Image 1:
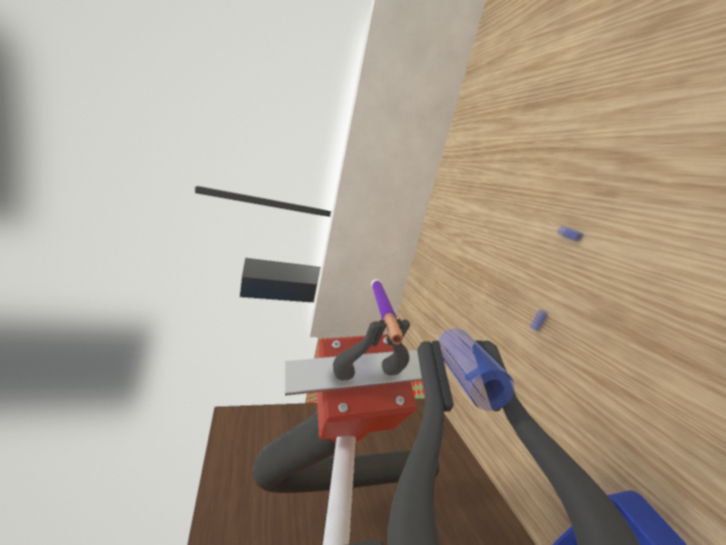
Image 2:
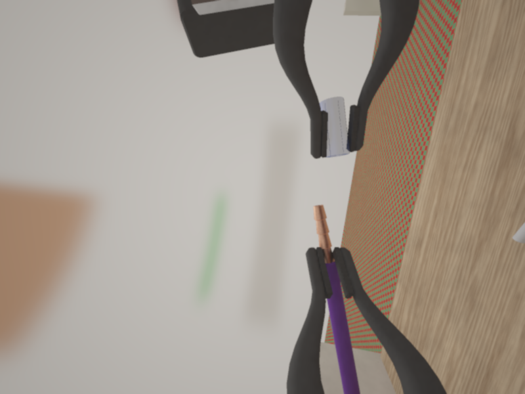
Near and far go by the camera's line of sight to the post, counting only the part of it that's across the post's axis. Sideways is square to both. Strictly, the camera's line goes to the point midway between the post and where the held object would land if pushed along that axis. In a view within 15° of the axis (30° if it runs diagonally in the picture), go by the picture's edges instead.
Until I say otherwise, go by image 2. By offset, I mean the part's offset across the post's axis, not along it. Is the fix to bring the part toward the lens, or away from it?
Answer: Toward the lens, 11.3 mm.

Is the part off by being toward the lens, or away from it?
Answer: Away from the lens, 11.3 mm.

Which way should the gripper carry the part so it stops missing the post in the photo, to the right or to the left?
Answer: It should carry it to the left.

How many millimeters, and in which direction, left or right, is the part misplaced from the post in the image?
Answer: 11.9 mm, right

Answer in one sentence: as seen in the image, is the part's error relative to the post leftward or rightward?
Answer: Its error is rightward.

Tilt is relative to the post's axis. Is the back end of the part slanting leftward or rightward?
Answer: It slants rightward.

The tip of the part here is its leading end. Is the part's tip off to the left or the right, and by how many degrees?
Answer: The left, 4°
